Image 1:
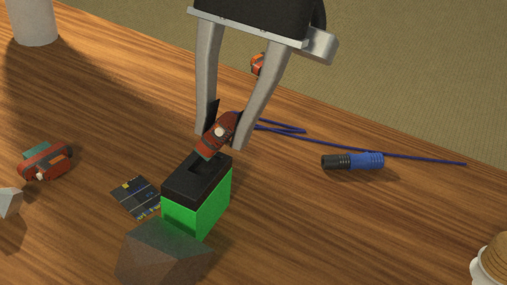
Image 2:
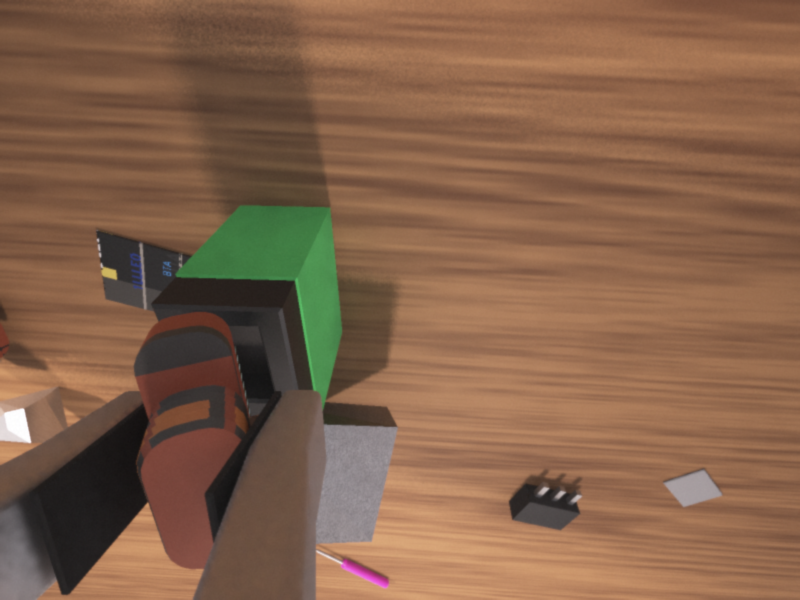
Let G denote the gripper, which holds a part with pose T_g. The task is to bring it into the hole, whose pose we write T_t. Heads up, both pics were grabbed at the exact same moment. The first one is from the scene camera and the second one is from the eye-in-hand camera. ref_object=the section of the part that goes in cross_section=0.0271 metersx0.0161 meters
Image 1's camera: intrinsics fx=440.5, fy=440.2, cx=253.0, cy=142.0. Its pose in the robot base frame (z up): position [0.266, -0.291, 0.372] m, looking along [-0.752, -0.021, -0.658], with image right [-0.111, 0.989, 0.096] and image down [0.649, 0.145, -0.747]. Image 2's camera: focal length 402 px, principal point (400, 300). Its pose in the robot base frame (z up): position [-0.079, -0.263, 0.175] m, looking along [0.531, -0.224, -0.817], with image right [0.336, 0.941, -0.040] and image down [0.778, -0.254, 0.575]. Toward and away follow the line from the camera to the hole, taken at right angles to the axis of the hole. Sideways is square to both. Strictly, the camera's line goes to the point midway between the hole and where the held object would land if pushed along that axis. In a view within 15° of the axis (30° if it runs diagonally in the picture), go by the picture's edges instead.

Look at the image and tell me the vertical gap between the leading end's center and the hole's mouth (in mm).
14.1 mm
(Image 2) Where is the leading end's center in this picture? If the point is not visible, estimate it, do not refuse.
(213, 397)
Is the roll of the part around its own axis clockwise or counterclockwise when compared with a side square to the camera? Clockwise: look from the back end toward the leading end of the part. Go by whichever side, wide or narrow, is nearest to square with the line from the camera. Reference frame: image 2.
counterclockwise
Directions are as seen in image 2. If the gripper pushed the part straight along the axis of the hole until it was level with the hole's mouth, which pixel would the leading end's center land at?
(233, 360)
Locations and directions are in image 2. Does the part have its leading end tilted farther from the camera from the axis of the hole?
yes
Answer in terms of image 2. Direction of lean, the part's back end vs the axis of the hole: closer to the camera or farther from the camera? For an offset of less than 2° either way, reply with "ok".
closer
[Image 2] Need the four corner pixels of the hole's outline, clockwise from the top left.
(189, 326), (256, 329), (275, 401), (217, 399)
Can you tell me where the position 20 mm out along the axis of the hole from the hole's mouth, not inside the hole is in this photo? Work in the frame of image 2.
(206, 422)
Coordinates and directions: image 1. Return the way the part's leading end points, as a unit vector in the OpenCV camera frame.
[-0.58, 0.66, 0.48]
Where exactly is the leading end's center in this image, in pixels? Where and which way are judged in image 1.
(206, 150)
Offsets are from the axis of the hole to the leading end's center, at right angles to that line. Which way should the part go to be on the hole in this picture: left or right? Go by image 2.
right
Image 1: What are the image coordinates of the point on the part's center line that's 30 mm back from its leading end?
(225, 127)
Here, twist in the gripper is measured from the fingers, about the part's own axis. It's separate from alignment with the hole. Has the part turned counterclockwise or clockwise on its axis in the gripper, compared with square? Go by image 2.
counterclockwise
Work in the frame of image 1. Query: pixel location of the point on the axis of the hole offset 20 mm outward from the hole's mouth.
(205, 146)
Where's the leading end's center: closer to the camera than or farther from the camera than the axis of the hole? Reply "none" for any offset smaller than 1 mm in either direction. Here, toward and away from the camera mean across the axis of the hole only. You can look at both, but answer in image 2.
closer
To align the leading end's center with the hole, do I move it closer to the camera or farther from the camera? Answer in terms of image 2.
farther
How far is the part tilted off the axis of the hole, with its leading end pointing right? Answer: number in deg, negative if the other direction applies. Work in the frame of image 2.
-12
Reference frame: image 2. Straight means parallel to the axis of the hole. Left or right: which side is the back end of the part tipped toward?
Right
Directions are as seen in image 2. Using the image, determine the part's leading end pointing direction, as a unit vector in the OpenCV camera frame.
[-0.38, -0.27, 0.88]
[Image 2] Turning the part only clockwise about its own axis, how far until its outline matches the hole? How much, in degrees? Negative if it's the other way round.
2
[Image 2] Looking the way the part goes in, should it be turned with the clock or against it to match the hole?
With it
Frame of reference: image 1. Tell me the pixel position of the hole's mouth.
(204, 163)
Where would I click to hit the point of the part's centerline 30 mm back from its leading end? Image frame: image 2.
(208, 472)
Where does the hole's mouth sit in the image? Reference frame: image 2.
(235, 366)
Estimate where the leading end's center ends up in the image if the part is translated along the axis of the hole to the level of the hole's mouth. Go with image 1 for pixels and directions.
(206, 161)
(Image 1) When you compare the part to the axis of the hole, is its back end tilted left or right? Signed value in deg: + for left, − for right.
-30
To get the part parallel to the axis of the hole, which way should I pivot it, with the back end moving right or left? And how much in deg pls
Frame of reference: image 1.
left, 30°
